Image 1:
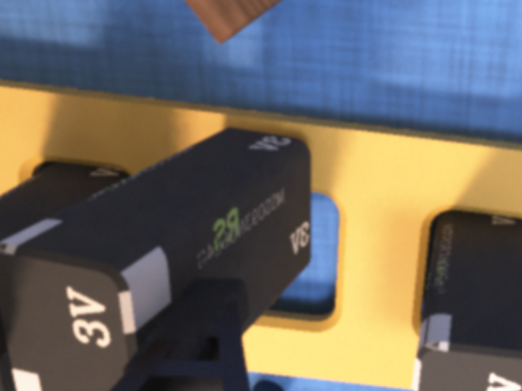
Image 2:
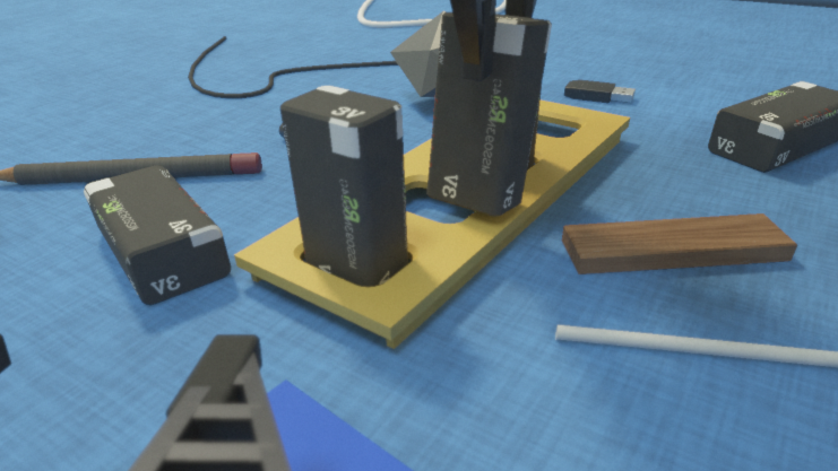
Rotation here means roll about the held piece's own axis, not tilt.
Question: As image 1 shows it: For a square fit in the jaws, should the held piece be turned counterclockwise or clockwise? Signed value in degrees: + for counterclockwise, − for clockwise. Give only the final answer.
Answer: 6
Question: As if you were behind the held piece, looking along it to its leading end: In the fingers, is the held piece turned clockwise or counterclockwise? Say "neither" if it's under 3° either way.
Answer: clockwise
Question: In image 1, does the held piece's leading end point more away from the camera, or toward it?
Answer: away
